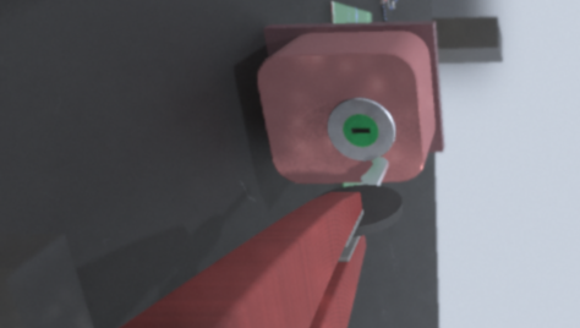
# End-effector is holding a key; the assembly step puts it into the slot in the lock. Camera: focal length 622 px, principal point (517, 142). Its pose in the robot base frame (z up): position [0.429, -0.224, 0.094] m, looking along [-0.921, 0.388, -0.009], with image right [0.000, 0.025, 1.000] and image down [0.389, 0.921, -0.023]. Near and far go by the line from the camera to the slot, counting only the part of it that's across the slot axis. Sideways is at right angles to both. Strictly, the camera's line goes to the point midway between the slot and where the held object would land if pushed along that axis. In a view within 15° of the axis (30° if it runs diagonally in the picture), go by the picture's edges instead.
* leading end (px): (380, 159)
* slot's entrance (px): (360, 130)
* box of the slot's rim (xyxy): [351, 127, 370, 133]
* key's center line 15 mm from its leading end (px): (370, 179)
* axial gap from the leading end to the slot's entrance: 9.0 mm
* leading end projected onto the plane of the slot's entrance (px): (386, 148)
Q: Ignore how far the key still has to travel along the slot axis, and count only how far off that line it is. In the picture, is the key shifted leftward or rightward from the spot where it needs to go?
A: It's shifted rightward.
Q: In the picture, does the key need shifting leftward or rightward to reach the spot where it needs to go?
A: It needs shifting leftward.
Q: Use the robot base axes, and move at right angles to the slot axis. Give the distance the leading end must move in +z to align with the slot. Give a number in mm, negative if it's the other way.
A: -7.8
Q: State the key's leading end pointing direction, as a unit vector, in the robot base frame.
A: [-1.00, 0.02, 0.00]
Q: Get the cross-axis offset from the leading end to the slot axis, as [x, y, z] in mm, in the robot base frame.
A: [0.0, -6.9, -7.8]
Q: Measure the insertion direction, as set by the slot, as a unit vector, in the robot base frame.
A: [-1.00, 0.00, 0.00]
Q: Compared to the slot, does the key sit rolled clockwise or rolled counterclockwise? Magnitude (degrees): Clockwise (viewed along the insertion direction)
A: 1° clockwise
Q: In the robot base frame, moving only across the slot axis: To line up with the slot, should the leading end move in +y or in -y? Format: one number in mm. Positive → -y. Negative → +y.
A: 6.9
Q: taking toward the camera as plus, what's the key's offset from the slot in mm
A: -1.7 mm
